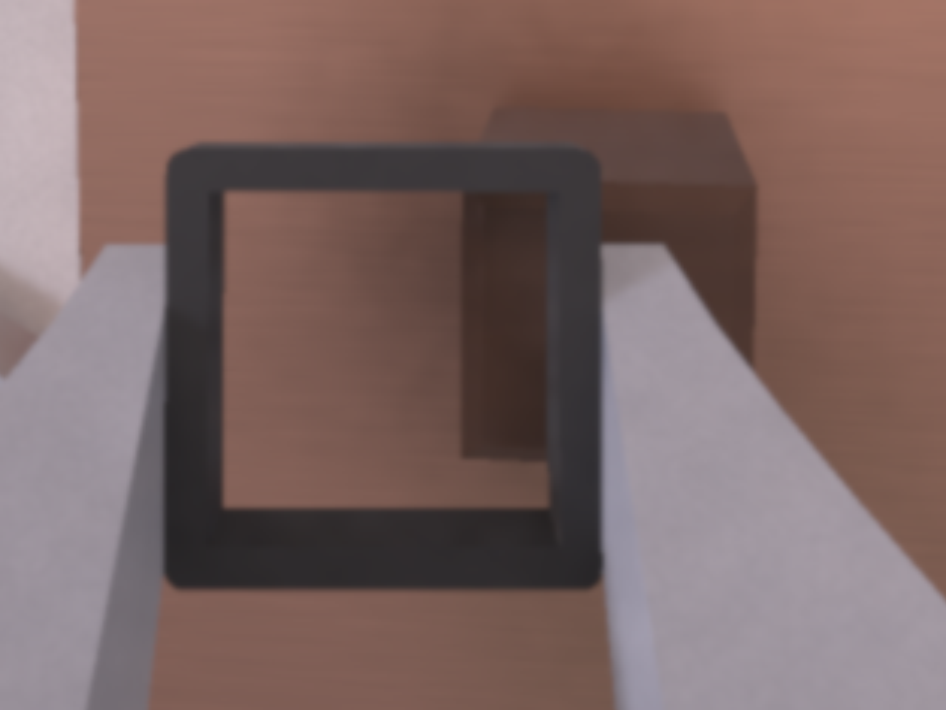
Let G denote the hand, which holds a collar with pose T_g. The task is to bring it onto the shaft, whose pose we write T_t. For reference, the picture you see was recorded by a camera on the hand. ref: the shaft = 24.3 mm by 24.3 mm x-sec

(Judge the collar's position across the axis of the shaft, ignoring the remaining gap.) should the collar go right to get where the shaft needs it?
yes

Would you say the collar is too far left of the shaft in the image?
Yes

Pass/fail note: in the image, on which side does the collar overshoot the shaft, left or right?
Left

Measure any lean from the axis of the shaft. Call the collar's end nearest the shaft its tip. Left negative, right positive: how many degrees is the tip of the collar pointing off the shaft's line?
-5°

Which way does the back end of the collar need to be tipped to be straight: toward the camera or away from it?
The back end needs to be tipped away from the camera.

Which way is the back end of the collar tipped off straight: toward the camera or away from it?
The back end is tipped toward the camera.

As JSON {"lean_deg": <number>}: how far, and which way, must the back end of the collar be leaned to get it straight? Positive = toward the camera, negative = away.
{"lean_deg": -9}
